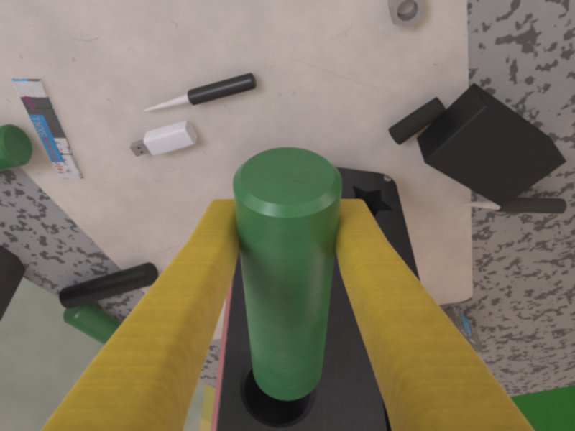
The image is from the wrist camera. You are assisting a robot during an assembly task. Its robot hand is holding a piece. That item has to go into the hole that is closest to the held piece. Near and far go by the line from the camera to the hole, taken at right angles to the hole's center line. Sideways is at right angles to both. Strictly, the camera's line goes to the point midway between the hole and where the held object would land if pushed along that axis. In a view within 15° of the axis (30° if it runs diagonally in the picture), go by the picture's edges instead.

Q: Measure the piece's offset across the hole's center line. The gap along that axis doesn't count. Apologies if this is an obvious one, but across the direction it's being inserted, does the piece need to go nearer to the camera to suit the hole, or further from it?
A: nearer
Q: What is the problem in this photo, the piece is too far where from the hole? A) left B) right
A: B
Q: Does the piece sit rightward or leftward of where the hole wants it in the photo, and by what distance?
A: Rightward, 0.8 mm
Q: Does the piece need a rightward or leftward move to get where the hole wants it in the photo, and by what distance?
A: Leftward, 0.8 mm
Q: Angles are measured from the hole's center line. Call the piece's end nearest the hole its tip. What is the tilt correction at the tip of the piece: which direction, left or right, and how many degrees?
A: Left, 10°
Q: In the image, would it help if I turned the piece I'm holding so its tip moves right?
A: No
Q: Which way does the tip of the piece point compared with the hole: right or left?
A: Right
